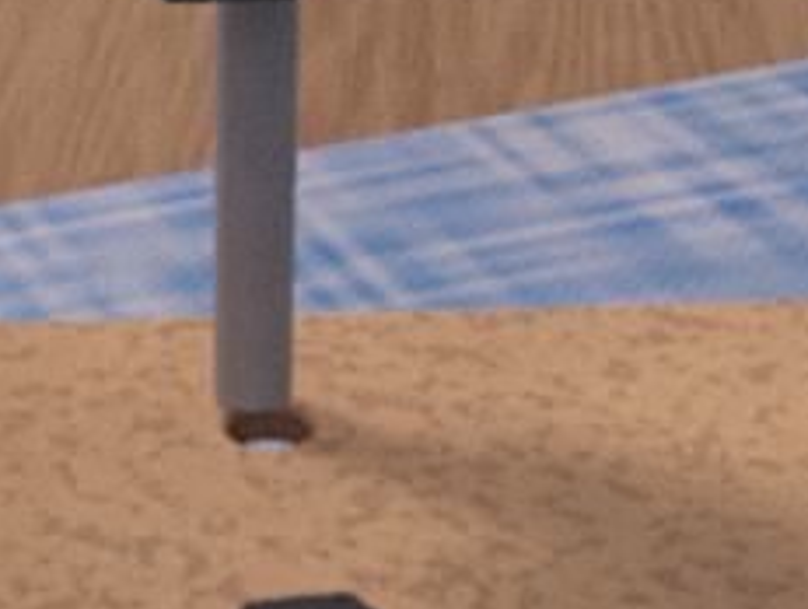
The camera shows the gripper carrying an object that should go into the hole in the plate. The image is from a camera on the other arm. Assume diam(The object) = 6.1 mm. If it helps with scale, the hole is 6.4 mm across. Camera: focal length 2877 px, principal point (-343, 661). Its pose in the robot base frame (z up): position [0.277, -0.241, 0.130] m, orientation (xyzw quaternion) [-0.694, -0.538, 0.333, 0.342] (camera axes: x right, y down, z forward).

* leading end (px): (252, 398)
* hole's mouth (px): (269, 425)
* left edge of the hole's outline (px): (226, 425)
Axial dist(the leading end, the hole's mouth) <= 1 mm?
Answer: yes
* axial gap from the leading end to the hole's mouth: 0.7 mm
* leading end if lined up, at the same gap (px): (269, 418)
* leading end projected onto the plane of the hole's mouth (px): (252, 405)
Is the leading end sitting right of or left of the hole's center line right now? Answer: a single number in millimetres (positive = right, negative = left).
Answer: -1.3
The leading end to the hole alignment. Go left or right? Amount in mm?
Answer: 1.3 mm right
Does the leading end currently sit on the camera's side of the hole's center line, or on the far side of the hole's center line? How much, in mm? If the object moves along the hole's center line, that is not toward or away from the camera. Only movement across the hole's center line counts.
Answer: 3.2 mm to the far side
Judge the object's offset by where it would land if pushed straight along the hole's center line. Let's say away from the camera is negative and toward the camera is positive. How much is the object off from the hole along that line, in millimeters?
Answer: -3.2 mm
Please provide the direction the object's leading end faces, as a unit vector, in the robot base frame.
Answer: [0.16, -0.06, -0.99]
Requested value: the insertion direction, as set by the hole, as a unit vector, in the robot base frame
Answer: [0.00, 0.00, -1.00]
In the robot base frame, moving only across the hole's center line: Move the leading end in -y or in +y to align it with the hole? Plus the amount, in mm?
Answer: 0.0 mm
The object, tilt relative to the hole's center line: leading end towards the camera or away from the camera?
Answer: towards
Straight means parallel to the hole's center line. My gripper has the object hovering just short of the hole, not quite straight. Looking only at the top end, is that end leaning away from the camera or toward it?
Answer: Away from the camera.
